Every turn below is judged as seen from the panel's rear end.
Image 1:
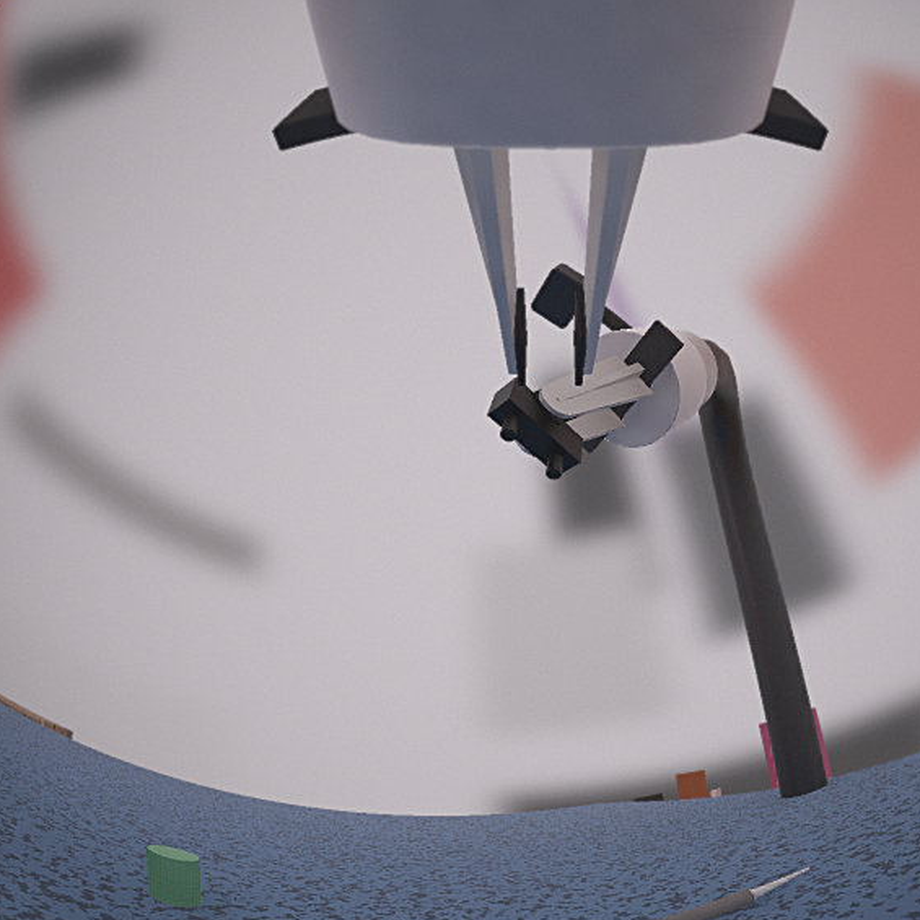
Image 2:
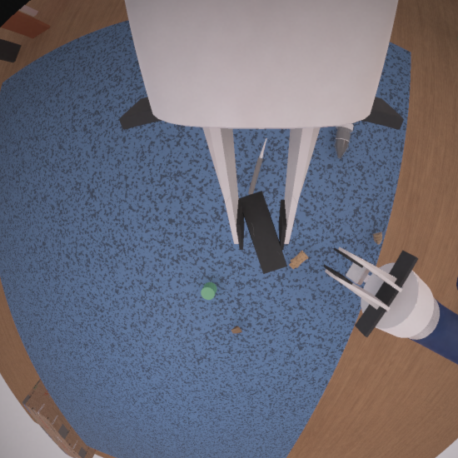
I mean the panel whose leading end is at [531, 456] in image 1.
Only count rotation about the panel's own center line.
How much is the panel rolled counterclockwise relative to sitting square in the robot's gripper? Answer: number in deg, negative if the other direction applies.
+18
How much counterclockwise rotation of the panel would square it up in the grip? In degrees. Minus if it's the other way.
-18
